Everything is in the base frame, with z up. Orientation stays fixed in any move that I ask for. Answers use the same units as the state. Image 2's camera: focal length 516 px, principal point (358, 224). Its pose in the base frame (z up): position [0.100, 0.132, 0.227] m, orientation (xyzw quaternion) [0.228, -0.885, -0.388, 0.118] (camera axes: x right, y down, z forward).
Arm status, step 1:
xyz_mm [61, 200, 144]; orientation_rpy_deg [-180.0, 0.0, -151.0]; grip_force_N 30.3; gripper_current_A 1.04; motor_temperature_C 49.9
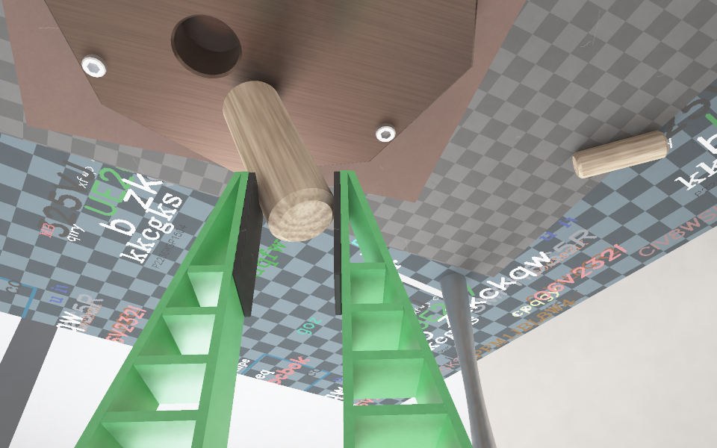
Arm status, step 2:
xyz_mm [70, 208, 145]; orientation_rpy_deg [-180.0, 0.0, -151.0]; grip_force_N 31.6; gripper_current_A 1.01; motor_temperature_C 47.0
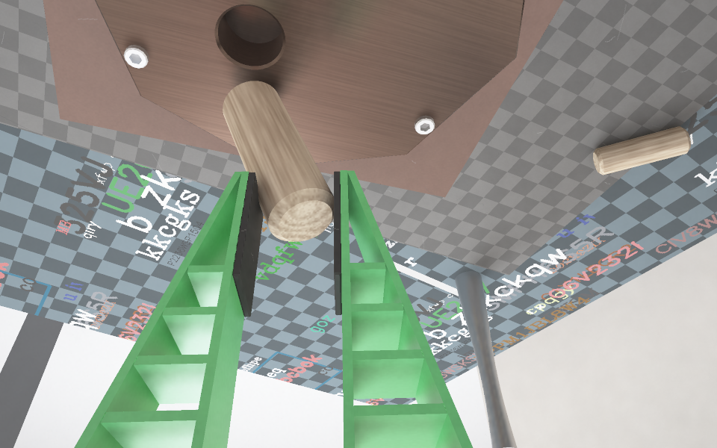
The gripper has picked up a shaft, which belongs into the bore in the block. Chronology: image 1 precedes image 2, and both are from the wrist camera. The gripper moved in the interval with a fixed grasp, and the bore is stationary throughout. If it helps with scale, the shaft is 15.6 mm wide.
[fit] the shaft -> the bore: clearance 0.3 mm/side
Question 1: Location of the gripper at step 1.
[61, 200, 144]
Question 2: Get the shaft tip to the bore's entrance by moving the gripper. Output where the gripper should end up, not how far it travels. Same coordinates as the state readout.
[76, 192, 141]
